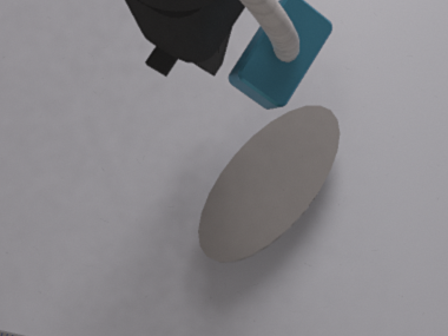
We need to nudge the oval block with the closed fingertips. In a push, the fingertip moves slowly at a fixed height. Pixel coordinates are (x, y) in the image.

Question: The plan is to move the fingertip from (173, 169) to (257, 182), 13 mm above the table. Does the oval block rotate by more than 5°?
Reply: No.
